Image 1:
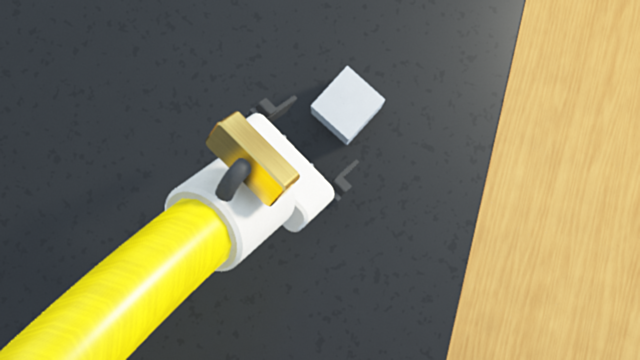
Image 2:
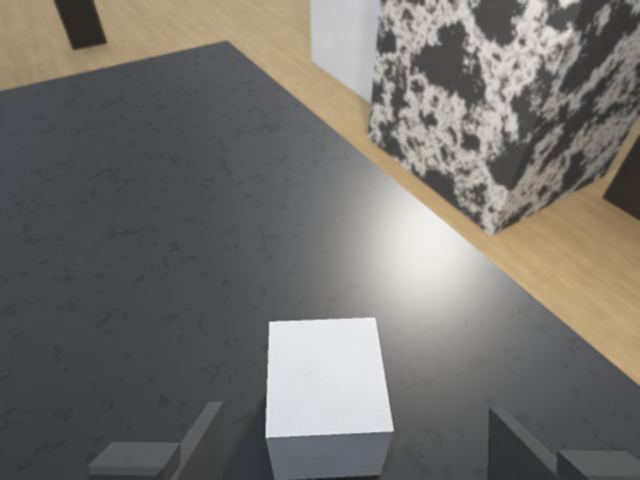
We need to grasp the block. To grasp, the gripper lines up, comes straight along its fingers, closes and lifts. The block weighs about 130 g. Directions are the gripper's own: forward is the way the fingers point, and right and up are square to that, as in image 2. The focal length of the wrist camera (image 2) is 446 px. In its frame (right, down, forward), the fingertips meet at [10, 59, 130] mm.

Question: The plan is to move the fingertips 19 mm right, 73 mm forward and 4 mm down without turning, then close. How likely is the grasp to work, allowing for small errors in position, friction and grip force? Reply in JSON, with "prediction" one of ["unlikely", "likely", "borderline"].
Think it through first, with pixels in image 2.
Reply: Open fingertips: [301, 376] and [470, 379]
Their height above the table: 41 mm
Way in: a finger hits the block at [289, 423].
Answer: {"prediction": "unlikely"}

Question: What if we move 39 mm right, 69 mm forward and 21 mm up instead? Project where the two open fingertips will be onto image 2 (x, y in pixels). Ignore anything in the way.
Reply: [345, 322] and [518, 325]

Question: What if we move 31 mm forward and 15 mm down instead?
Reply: [242, 441] and [454, 445]
